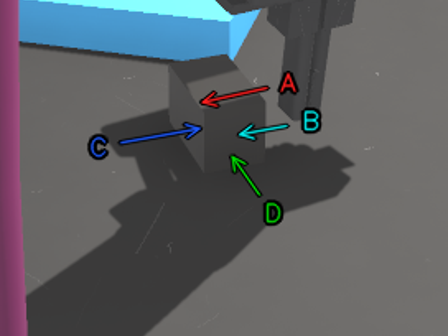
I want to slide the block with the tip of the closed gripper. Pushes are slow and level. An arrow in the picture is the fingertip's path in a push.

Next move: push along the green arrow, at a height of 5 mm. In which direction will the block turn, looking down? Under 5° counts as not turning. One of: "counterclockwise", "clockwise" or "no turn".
no turn

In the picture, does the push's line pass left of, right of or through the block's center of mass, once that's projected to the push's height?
Through it

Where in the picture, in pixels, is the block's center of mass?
[215, 111]

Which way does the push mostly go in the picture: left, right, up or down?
up

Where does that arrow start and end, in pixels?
From [259, 194] to [232, 156]
